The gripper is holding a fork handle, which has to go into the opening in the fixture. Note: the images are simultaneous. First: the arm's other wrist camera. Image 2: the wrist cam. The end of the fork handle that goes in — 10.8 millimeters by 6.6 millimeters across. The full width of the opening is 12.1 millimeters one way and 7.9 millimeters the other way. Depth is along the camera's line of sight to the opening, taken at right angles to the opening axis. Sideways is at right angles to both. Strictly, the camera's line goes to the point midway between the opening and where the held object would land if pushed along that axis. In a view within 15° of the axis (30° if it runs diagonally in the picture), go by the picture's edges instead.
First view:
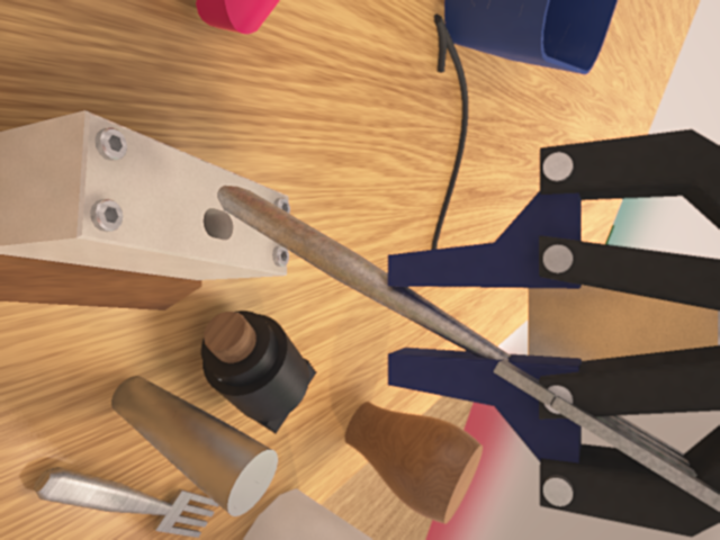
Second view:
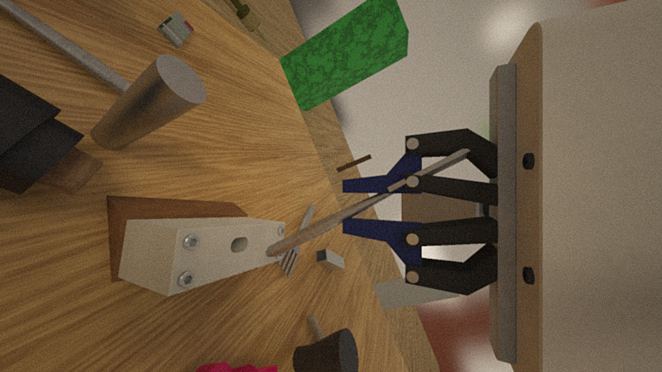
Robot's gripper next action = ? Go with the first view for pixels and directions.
Swing the fork handle's tail end 30° toward the top of the picture and 8° away from the viewer, pivoting on its leading end. Shift the fork handle 7 mm toward the bottom of the picture and 9 mm away from the viewer. Then slide it straight in.
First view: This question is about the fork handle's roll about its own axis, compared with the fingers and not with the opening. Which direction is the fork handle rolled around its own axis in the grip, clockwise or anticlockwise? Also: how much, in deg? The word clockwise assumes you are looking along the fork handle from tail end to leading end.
clockwise, 5°
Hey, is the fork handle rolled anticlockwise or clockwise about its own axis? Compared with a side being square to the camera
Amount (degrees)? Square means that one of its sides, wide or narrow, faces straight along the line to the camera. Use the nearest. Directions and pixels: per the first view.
anticlockwise, 9°
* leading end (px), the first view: [226, 194]
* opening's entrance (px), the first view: [218, 224]
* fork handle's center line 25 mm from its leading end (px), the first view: [304, 240]
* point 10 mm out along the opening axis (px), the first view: [249, 221]
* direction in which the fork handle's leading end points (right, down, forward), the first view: [-0.78, -0.47, 0.41]
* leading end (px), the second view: [269, 253]
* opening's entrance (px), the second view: [239, 244]
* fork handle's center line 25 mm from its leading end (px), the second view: [304, 235]
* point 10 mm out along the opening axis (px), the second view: [254, 247]
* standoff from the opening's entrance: 11 mm
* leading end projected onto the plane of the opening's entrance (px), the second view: [253, 249]
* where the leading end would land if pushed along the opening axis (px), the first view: [190, 198]
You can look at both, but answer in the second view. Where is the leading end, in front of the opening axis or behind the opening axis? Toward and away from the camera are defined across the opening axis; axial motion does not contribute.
behind
